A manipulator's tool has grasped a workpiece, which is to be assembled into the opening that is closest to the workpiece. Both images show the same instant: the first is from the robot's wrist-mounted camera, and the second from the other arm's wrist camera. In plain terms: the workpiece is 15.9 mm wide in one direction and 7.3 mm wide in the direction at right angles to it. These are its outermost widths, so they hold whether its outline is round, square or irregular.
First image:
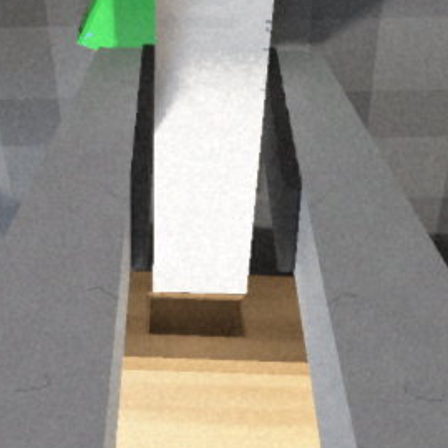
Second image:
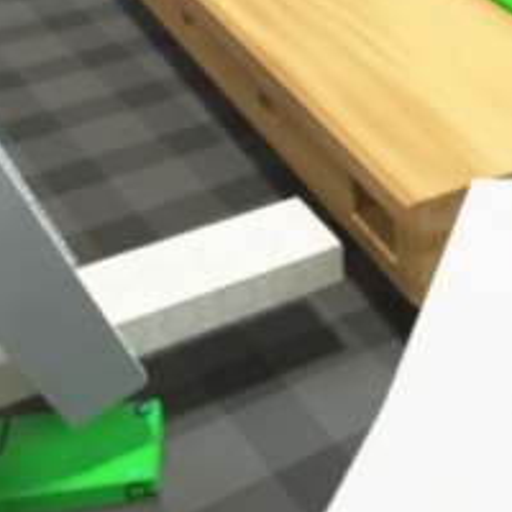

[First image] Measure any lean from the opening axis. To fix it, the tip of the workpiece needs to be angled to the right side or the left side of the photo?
It needs to be angled to the left side.
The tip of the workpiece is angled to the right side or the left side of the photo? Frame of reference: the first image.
It is angled to the right side.
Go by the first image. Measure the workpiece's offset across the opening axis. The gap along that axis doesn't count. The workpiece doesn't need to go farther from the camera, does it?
No, it doesn't.
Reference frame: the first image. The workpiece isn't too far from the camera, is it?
Yes, it is.
